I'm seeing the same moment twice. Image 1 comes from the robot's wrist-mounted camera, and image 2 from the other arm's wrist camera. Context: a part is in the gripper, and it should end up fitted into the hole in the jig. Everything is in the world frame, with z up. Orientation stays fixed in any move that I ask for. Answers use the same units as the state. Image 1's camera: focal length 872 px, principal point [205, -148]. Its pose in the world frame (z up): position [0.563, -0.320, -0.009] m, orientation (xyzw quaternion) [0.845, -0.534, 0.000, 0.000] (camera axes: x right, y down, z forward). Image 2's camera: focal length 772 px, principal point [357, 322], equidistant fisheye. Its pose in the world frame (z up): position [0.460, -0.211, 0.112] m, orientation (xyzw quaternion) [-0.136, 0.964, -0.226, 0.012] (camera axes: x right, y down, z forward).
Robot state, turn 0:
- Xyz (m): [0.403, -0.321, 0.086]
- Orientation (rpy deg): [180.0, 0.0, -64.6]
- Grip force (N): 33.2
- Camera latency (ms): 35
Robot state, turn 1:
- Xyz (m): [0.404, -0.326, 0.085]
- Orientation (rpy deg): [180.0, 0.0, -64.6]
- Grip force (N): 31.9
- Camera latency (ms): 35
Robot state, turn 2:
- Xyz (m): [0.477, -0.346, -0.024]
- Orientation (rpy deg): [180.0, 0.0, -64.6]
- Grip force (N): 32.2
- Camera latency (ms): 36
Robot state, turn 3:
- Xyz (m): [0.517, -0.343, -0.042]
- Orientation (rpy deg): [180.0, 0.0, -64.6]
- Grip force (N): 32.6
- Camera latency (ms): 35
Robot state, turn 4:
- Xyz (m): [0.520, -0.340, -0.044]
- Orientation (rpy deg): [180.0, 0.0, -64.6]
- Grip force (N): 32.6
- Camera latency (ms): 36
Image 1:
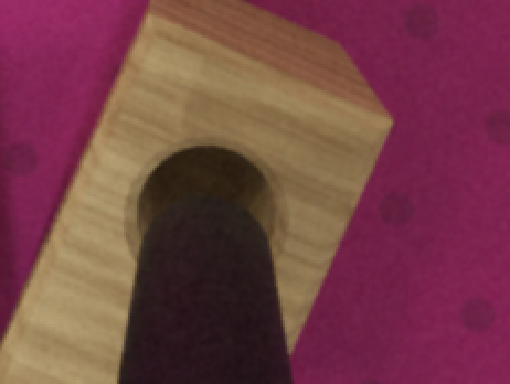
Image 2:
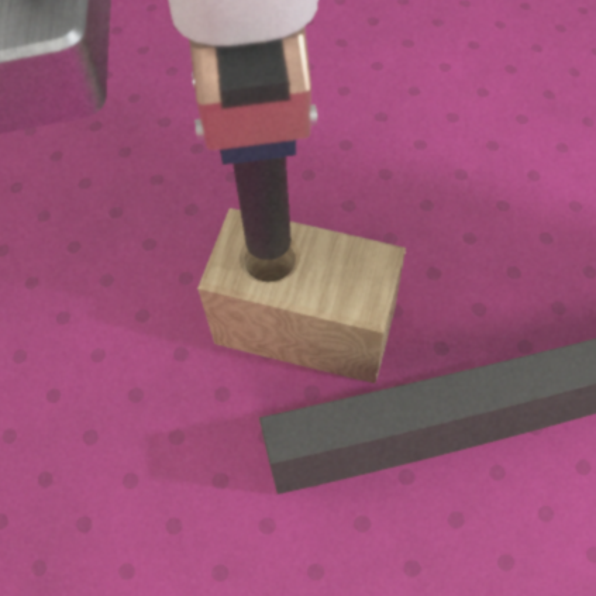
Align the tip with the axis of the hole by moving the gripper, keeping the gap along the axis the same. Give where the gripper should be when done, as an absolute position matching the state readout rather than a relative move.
[0.520, -0.340, -0.044]

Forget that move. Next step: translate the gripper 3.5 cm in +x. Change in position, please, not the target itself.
[0.035, 0.000, 0.000]

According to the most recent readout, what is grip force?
32.6 N

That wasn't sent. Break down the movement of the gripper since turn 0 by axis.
[0.117, -0.019, -0.130]
